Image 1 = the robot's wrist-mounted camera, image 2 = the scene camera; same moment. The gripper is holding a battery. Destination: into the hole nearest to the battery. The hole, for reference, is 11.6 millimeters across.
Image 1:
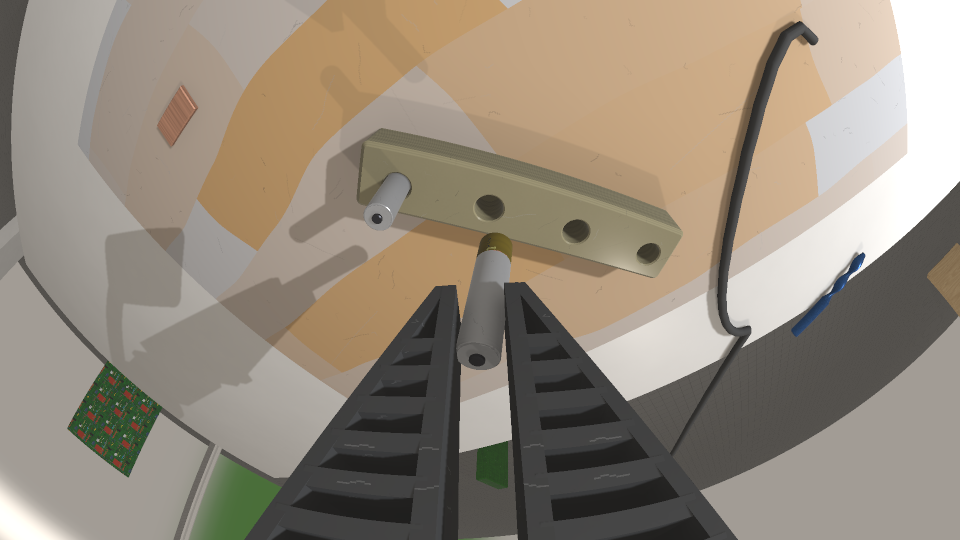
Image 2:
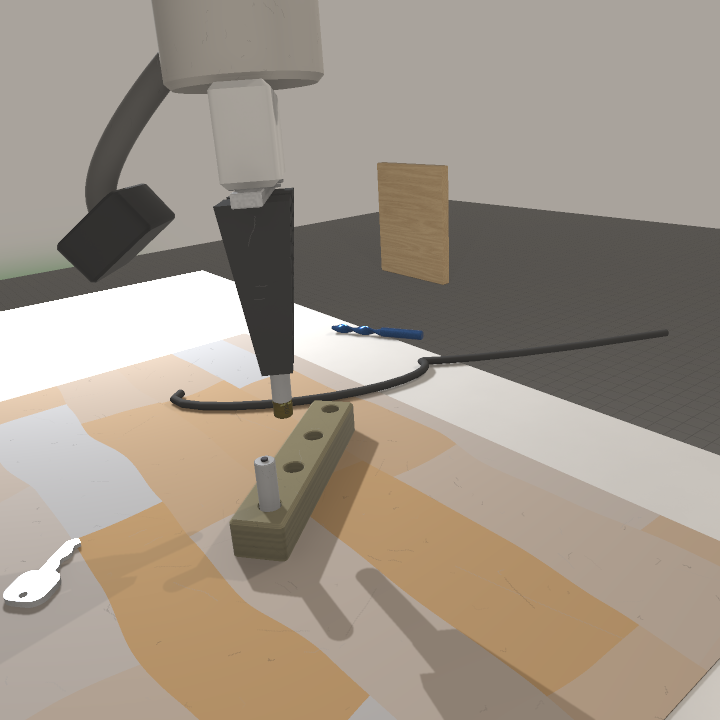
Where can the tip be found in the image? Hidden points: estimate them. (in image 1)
[496, 245]
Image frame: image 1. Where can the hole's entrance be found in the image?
[488, 208]
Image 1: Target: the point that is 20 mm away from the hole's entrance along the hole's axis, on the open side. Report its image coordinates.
[487, 234]
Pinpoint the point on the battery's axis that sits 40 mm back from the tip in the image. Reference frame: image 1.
[479, 344]
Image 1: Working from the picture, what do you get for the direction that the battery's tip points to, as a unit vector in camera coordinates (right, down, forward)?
[0.13, -0.63, 0.77]
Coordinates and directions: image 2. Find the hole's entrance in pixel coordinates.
[293, 466]
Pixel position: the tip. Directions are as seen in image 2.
[283, 414]
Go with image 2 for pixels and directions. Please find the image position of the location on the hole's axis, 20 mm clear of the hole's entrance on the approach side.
[290, 434]
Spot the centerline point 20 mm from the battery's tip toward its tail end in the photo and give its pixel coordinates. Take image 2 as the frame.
[280, 381]
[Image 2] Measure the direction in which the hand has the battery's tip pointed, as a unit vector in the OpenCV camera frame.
[0.03, 0.90, 0.44]
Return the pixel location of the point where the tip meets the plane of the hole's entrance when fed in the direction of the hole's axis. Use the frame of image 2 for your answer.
[289, 464]
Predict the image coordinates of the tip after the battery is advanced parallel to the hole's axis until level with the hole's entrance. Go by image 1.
[496, 202]
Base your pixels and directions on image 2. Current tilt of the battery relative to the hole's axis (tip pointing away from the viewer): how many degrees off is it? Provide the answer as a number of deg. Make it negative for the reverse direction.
5
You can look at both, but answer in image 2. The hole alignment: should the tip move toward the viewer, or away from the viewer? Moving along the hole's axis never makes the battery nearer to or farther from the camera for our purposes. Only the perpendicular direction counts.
Toward
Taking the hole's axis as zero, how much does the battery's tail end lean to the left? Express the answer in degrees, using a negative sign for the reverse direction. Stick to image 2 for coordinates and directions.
-1
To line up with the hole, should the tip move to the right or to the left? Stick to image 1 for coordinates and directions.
Left
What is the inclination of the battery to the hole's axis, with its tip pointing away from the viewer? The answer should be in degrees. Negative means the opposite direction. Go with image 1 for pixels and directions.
-1
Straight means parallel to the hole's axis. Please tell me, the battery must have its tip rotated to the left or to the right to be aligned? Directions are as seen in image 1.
To the left.
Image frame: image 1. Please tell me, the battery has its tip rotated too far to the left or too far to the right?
Too far to the right.
